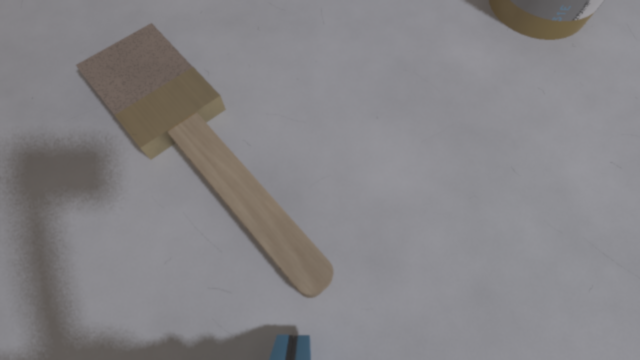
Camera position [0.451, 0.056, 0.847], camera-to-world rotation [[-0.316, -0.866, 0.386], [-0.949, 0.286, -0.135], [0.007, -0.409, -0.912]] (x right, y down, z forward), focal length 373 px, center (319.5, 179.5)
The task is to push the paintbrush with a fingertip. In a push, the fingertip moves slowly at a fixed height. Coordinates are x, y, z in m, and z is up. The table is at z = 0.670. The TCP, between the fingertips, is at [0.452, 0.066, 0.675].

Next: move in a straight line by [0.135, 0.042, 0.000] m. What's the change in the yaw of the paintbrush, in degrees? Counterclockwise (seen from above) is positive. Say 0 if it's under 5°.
-8
